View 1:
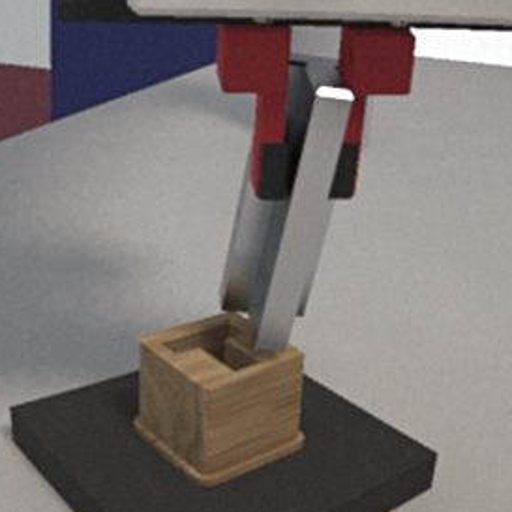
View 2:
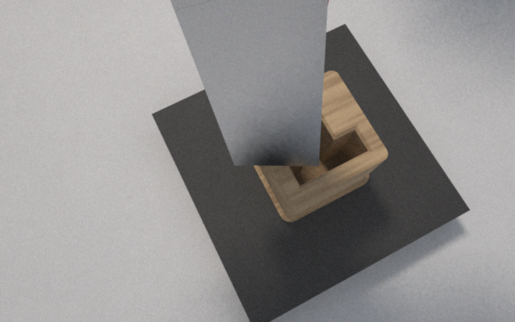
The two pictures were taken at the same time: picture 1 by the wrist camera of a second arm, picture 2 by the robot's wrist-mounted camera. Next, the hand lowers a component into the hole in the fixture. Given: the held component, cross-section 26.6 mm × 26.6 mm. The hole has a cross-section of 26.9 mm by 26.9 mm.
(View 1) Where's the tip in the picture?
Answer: [263, 326]

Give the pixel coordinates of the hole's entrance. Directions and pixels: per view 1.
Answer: [221, 347]

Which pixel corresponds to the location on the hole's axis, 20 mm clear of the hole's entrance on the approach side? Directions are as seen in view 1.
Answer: [223, 288]

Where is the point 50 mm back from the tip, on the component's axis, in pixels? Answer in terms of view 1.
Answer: [298, 186]

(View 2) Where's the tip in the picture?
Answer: [278, 131]

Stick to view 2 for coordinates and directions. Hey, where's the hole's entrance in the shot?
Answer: [315, 134]

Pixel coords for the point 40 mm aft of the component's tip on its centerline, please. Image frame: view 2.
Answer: [266, 44]

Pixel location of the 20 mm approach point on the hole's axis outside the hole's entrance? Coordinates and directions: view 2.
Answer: [324, 111]

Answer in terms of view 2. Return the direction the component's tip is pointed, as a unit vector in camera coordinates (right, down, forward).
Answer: [0.12, 0.45, 0.88]

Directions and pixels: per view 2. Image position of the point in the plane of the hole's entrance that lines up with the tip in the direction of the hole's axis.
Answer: [277, 137]

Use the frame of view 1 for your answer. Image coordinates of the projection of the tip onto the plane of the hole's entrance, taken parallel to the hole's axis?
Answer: [262, 343]

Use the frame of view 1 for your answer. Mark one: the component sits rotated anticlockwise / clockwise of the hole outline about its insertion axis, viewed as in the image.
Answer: clockwise

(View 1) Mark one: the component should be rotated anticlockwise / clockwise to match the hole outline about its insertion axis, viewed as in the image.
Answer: anticlockwise

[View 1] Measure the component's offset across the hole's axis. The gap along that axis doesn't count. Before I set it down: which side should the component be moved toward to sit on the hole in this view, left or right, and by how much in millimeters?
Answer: Left, 12.7 millimeters

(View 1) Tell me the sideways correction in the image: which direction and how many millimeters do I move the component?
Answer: Left, 12.7 mm

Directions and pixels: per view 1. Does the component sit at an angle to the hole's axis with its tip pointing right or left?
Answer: left

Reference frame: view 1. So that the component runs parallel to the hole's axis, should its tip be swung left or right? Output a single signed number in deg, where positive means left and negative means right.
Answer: -9

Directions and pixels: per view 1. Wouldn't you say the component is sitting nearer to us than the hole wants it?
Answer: No

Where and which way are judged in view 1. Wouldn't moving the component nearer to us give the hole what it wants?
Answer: Yes

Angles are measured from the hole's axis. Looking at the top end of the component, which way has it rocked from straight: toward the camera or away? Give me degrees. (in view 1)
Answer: Toward the camera, 10°

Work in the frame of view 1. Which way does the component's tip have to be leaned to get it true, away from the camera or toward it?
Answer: Toward
